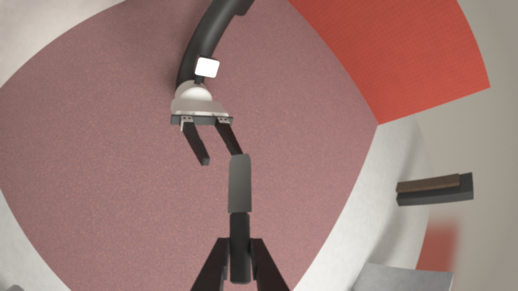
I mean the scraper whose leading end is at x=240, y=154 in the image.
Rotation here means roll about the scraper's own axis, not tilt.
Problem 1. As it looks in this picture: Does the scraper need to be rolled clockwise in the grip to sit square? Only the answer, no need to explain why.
yes
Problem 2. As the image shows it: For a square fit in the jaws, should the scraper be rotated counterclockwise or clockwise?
clockwise
